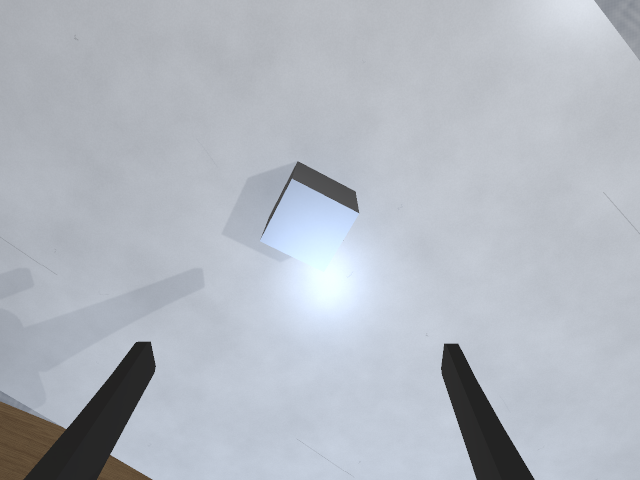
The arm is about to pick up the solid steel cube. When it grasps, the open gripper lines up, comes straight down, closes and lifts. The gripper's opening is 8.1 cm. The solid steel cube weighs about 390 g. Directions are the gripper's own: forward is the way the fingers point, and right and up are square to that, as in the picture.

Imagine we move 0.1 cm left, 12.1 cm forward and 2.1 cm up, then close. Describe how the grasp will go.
It slips out as the fingers close.
